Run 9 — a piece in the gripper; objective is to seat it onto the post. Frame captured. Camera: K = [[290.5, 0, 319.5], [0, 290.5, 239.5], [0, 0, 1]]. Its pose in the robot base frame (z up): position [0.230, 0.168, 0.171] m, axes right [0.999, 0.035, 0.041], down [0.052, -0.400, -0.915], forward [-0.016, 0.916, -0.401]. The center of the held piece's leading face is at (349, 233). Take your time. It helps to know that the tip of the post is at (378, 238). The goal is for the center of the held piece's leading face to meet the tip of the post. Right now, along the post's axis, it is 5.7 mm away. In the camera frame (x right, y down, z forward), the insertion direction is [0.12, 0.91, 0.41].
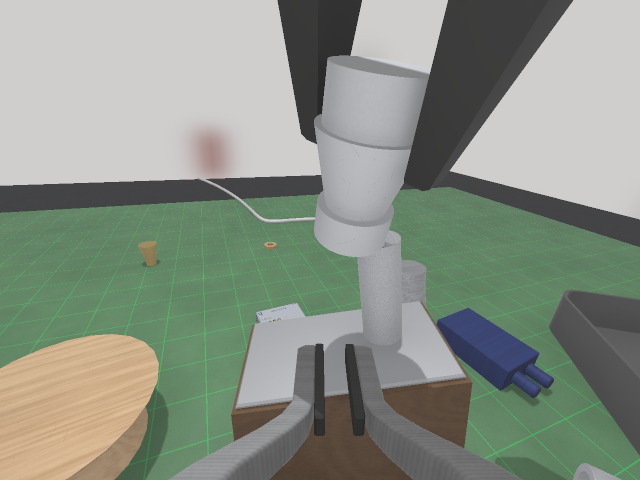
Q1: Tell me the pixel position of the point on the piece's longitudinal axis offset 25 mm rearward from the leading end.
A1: (362, 169)
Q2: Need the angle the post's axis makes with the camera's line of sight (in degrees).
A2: 65
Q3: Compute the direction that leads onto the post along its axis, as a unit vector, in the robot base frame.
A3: [0.17, 0.01, -0.99]
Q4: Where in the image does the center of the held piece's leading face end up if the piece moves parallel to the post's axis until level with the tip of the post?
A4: (350, 247)
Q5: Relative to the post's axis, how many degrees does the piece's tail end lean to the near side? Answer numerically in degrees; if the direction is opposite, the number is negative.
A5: 13
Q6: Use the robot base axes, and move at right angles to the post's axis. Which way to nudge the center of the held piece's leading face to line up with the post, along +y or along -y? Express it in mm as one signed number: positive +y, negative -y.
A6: 6
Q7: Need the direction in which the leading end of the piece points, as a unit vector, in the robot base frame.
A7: [-0.07, 0.26, -0.96]
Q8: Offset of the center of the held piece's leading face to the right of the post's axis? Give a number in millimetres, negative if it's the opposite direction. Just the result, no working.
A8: -10
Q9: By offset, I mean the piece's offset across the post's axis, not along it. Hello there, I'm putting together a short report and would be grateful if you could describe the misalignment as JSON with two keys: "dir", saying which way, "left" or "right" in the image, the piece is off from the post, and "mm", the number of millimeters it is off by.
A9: {"dir": "left", "mm": 10}
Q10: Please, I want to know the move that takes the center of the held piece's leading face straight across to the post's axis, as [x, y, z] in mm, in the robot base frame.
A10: [10.7, 5.7, 1.9]
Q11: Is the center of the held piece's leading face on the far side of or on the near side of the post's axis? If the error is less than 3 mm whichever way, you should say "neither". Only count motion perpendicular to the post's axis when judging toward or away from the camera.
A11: Near side
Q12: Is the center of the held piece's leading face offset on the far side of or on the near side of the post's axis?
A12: Near side
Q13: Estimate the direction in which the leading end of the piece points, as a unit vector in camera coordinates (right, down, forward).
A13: [-0.10, 0.78, 0.62]
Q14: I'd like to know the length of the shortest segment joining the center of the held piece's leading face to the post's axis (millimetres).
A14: 12
